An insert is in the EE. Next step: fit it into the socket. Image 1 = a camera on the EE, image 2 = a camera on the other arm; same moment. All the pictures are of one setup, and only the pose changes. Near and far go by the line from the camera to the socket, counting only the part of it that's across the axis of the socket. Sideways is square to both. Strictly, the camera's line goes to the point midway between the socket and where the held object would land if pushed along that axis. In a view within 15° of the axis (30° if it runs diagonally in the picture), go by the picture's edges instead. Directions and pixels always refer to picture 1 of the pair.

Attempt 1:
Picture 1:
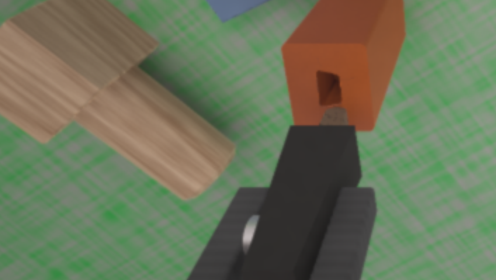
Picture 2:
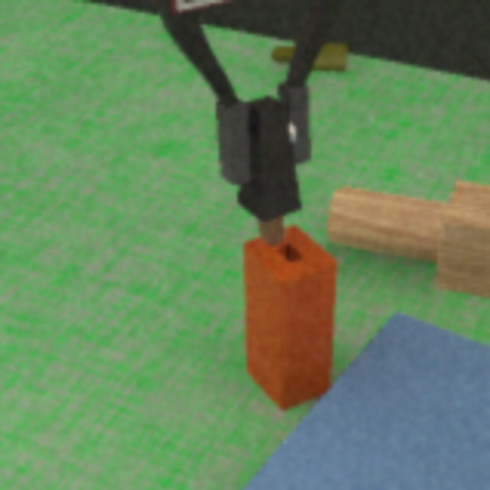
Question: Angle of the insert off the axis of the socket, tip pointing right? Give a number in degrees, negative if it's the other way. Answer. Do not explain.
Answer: -2

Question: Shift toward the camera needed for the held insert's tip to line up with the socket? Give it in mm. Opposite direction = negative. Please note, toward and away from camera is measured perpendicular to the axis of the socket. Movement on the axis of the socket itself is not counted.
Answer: 5

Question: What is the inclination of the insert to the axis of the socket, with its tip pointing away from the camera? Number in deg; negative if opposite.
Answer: -3
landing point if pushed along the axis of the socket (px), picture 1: (342, 114)

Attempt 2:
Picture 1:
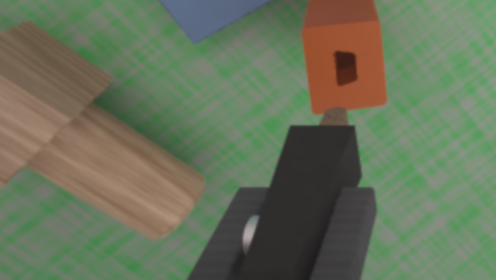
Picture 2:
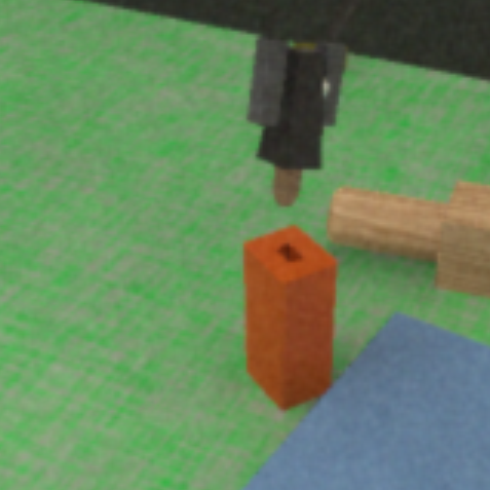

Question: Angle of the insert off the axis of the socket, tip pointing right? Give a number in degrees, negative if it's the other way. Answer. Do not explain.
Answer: 15

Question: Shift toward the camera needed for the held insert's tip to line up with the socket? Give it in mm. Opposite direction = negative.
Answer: 7

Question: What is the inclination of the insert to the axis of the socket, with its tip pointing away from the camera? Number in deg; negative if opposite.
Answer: -12
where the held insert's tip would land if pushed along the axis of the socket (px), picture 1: (341, 93)
